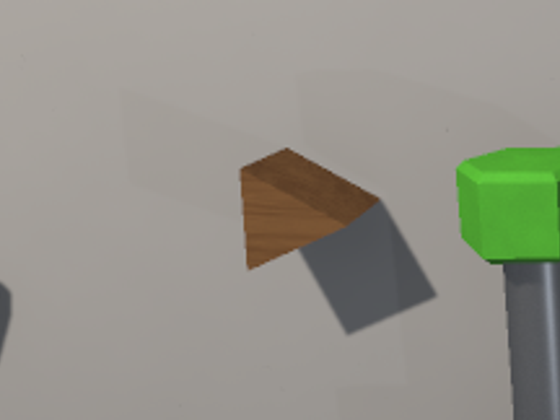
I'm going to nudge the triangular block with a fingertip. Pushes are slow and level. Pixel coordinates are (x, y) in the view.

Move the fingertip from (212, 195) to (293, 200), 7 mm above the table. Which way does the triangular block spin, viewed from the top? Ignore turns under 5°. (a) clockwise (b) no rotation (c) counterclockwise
b
